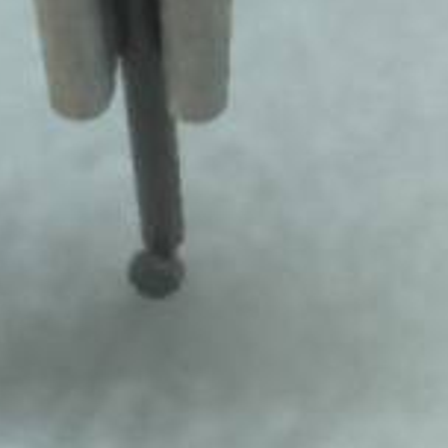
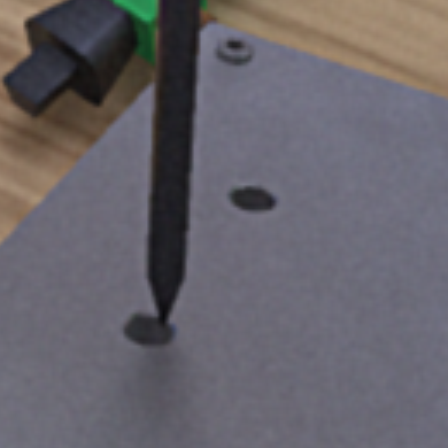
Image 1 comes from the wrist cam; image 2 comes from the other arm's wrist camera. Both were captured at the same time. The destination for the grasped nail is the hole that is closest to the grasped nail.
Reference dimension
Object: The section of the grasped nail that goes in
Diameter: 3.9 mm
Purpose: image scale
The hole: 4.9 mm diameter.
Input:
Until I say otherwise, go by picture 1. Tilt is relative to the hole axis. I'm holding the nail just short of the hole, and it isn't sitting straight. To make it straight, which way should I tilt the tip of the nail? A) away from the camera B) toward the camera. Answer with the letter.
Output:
A
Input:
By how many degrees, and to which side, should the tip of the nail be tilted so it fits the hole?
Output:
4° to the left
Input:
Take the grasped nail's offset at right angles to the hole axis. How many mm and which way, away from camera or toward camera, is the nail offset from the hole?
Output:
1.3 mm away from the camera.
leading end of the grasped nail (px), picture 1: (165,258)
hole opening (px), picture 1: (156,271)
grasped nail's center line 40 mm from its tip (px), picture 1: (144,53)
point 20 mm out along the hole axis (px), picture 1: (163,193)
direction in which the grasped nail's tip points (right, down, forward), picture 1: [-0.05, 0.49, 0.87]
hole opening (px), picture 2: (149,329)
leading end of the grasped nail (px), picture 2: (163,324)
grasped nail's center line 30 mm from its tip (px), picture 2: (177,38)
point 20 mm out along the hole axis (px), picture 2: (166,155)
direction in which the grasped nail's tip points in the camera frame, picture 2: [-0.08, 0.76, 0.64]
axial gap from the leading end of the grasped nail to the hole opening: 0.2 mm
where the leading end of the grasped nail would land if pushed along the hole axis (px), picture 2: (163,325)
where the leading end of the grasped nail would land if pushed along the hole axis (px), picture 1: (165,259)
